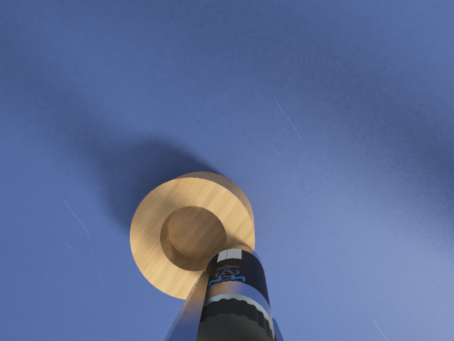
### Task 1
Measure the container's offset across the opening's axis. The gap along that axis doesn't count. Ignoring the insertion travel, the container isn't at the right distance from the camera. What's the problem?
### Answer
It's too far from the camera.
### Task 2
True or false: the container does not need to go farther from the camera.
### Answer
True
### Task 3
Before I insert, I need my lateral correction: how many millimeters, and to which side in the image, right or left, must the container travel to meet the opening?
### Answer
37.5 mm, left
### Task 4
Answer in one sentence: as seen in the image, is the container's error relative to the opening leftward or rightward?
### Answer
Its error is rightward.
